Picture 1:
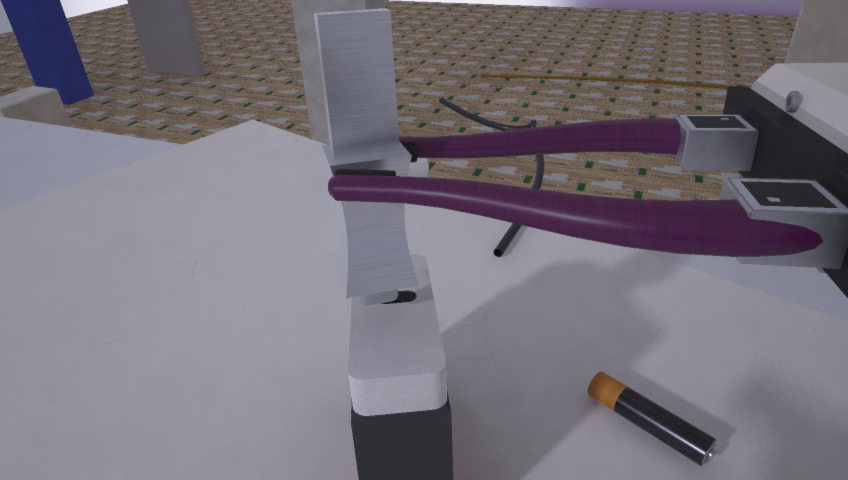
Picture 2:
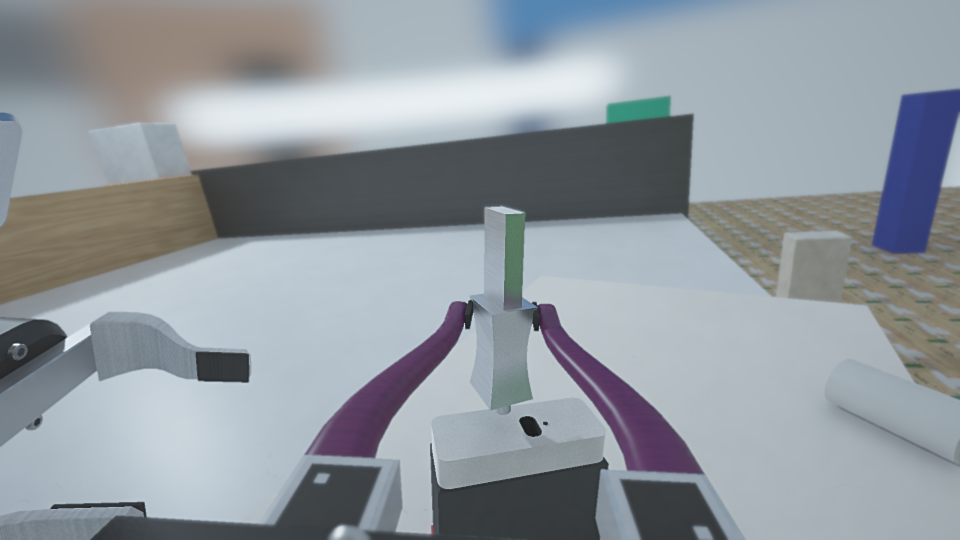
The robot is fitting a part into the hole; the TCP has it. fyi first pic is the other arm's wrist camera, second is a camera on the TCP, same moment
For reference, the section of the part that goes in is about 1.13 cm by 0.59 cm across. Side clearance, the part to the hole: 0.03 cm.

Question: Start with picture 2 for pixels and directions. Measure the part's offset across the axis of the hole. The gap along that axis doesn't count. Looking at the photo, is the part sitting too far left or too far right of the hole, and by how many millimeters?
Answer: Too far left, 12.1 mm

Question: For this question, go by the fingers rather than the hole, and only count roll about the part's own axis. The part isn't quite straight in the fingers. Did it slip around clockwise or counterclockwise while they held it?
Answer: It slipped around counterclockwise, 26.7 degrees.

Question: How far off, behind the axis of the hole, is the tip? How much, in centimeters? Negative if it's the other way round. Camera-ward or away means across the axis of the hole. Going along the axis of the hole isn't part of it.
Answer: 0.13

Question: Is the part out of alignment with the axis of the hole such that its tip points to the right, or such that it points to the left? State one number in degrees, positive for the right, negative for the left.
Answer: 0.0

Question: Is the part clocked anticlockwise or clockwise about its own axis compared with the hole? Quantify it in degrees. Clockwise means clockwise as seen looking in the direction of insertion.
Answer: anticlockwise, 10.3°

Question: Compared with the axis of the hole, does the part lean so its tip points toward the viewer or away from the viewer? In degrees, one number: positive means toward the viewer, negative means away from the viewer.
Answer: 0.0
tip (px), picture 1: [378, 298]
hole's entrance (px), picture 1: [396, 297]
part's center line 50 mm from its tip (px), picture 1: [362, 128]
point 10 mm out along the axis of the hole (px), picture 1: [394, 269]
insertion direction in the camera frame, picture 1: [0.05, 0.90, 0.44]
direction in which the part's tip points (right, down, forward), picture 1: [0.05, 0.90, 0.44]
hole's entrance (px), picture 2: [530, 426]
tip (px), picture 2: [499, 406]
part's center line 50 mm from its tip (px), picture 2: [502, 286]
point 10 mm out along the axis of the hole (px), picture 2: [531, 403]
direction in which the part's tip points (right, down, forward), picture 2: [0.00, 0.96, 0.29]
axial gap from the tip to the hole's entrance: 0.70 cm
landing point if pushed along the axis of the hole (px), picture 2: [499, 421]
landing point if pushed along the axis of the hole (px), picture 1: [380, 318]

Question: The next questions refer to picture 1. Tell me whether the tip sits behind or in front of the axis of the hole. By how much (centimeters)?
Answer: in front, 1.10 cm

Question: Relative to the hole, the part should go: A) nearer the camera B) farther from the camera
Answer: B

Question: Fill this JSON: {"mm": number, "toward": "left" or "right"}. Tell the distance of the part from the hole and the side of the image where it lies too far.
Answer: {"mm": 5.3, "toward": "left"}
